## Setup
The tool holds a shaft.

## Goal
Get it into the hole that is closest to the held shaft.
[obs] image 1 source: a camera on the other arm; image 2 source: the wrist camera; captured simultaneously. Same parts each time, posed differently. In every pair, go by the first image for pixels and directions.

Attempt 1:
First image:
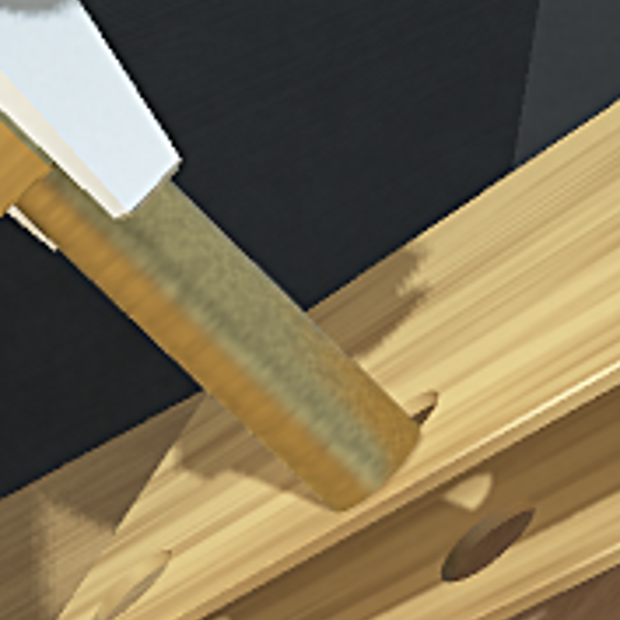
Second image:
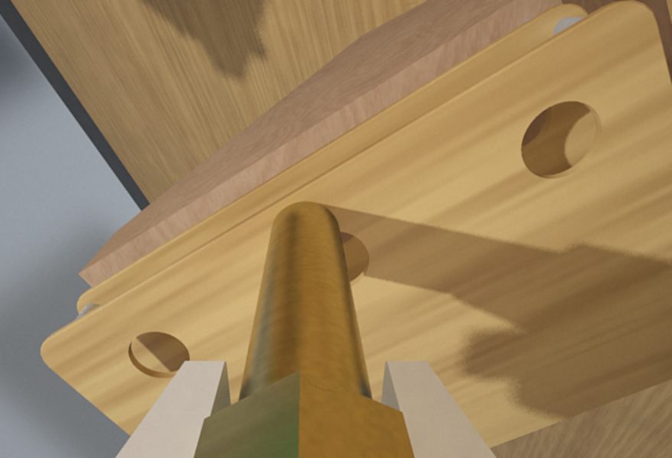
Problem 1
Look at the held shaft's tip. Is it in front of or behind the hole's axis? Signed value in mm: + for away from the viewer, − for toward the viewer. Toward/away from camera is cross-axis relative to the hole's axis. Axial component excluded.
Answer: -9

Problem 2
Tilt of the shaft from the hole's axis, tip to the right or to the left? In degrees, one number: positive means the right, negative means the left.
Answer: 3

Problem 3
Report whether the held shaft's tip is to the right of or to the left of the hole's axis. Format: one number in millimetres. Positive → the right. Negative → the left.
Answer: -4

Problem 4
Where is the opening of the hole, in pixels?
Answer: [391, 432]

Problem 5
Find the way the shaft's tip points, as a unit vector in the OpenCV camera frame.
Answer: [0.72, 0.66, 0.21]

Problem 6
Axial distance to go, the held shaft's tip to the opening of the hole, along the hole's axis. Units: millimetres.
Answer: 1 mm

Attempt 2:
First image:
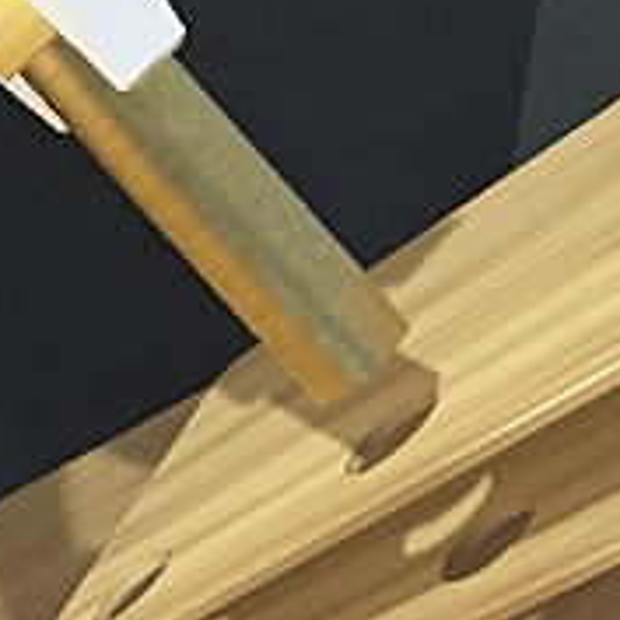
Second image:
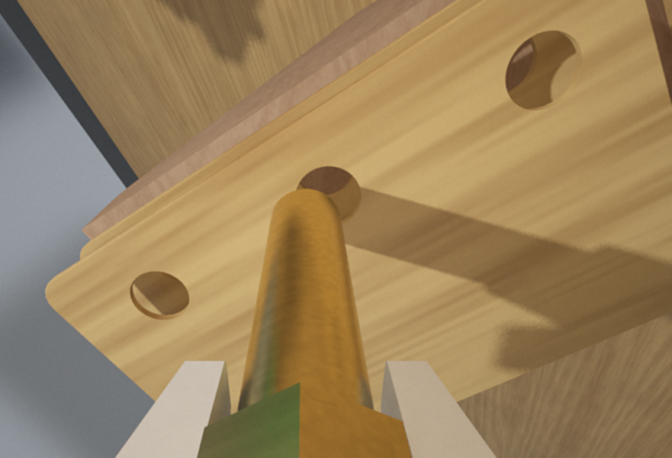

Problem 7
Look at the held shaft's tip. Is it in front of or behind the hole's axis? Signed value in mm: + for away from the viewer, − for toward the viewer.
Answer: -4

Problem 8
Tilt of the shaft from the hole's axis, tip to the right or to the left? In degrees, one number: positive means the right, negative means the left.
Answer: 0

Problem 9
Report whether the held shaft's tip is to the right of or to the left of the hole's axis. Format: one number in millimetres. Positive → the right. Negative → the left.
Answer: 3

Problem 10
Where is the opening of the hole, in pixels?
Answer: [391, 432]

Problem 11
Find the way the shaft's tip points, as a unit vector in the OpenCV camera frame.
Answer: [0.68, 0.71, 0.20]

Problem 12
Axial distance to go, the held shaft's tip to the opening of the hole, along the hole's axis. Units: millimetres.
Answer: 10 mm

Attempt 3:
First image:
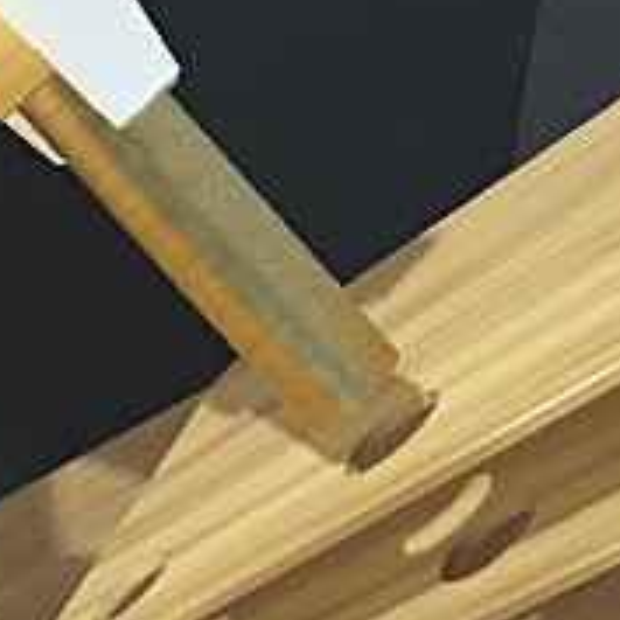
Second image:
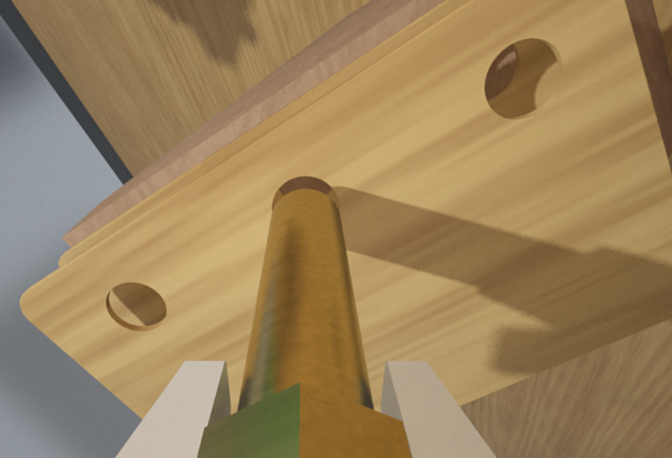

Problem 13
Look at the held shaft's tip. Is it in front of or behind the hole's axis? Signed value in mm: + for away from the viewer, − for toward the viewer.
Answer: 0

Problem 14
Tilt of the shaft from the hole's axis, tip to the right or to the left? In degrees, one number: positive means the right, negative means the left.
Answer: 0

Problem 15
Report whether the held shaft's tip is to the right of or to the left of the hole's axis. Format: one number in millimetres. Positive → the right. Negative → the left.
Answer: 0

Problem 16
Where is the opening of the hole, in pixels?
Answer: [391, 432]

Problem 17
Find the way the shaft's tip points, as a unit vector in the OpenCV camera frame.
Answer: [0.68, 0.71, 0.20]

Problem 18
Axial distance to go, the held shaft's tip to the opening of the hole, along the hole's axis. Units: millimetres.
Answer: 7 mm

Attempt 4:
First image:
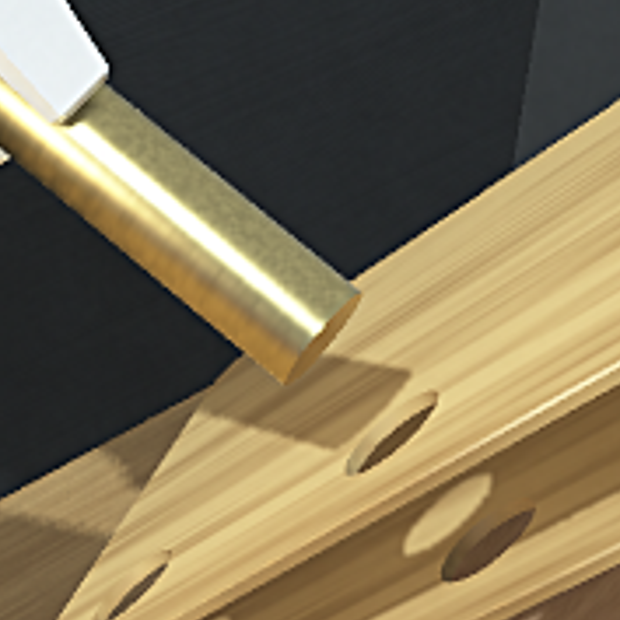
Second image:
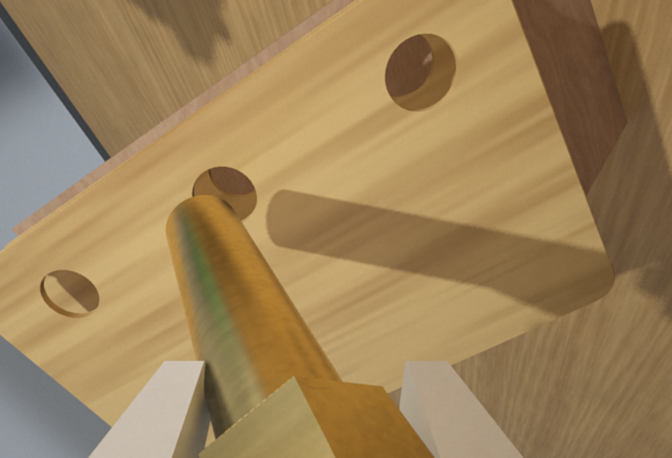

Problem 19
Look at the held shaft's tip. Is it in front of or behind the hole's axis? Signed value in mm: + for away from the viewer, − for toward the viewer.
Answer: -1

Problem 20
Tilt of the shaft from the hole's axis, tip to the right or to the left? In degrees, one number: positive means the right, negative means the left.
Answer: 8

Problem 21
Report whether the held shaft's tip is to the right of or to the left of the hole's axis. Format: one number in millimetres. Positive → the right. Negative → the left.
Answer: 1

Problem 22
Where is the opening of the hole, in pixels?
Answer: [391, 432]

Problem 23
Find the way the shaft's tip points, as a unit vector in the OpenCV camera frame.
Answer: [0.75, 0.64, -0.17]

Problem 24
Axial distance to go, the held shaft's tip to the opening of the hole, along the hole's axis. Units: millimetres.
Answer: 15 mm

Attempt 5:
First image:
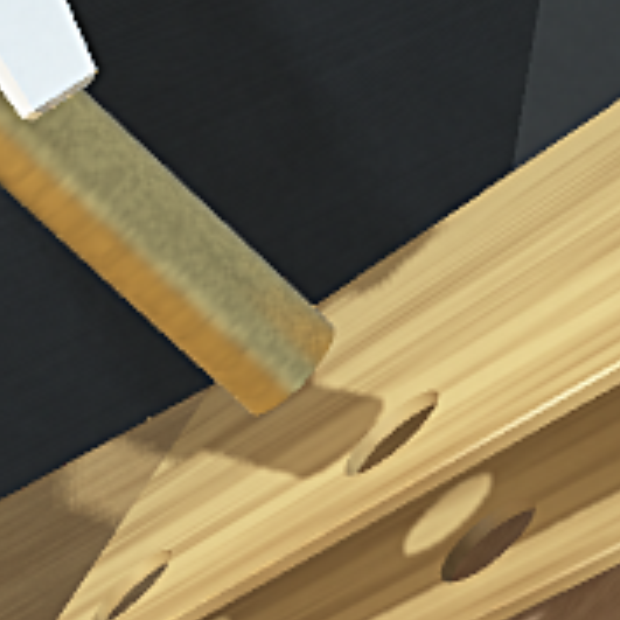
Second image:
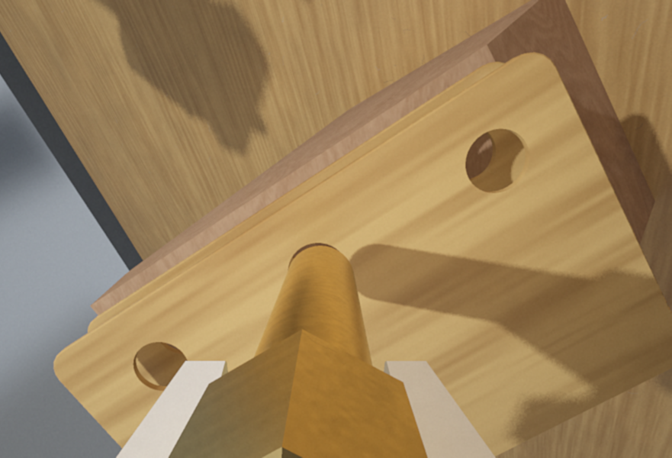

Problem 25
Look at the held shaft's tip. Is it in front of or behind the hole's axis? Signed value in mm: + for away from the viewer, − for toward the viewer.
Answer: -1

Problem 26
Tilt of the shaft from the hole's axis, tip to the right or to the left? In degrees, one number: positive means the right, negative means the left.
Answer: 5

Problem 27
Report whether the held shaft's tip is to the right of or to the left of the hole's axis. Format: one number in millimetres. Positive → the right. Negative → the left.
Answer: -4

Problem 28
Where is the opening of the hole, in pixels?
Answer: [391, 432]

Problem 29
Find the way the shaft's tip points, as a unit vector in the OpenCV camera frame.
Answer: [0.73, 0.63, 0.28]

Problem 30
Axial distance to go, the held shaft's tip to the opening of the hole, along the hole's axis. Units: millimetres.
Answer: 15 mm
